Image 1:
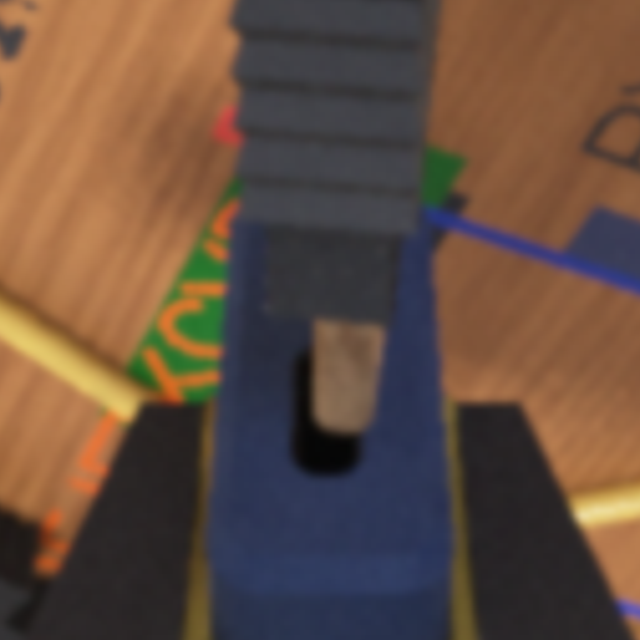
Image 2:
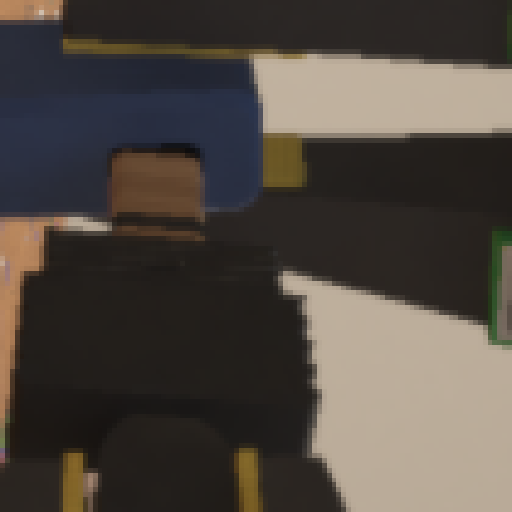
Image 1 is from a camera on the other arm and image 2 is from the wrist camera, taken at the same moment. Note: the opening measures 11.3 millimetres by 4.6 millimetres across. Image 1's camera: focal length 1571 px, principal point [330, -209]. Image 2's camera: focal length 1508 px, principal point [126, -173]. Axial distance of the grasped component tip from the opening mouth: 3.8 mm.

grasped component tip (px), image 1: [350, 374]
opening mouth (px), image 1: [327, 407]
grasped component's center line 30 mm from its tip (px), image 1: [353, 58]
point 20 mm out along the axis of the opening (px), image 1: [326, 221]
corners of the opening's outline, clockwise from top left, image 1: [298, 348], [355, 348], [357, 471], [296, 471]
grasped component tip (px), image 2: [155, 168]
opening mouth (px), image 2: [154, 163]
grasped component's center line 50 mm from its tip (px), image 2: [162, 476]
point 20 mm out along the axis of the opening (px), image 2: [164, 262]
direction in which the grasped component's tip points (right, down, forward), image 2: [0.01, -0.37, 0.93]
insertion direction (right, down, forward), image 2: [-0.04, -0.37, 0.93]
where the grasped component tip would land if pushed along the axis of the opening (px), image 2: [154, 151]
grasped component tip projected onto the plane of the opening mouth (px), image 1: [349, 407]

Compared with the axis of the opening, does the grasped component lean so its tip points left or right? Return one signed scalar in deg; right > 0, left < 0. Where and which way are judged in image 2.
3

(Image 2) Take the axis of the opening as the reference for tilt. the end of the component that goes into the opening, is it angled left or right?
right

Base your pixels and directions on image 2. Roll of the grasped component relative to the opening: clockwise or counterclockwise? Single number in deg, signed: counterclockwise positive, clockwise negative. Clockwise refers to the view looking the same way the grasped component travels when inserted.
-7

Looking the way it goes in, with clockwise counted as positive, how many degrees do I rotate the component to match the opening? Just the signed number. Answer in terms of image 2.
-7

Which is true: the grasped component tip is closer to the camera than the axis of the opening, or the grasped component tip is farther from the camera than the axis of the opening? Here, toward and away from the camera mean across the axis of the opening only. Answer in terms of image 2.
closer
